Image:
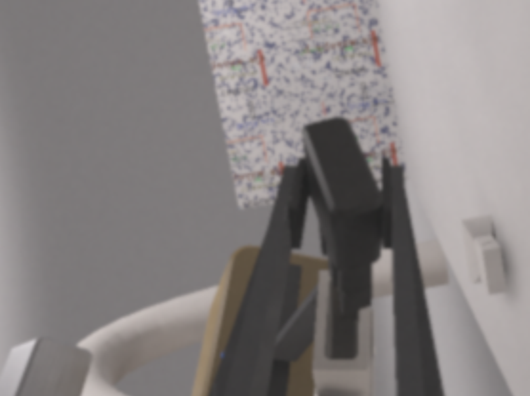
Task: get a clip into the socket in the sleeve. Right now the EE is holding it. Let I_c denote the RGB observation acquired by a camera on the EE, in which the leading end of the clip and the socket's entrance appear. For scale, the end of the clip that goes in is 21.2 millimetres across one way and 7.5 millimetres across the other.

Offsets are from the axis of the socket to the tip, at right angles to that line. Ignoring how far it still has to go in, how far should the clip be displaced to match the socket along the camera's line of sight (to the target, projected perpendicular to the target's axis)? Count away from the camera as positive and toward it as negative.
-5.0 mm

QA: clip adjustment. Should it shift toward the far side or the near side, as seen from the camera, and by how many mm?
Near side, 5.0 mm

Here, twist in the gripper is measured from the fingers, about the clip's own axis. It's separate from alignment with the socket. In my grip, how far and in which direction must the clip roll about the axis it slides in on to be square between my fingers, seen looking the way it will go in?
20° clockwise

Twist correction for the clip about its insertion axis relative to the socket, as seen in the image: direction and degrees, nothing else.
clockwise 20°

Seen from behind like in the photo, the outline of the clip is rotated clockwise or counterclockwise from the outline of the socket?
counterclockwise

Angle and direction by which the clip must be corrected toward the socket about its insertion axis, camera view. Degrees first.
20° clockwise

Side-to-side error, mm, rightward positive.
1.6 mm

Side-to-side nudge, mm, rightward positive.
-1.6 mm

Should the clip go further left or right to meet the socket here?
left
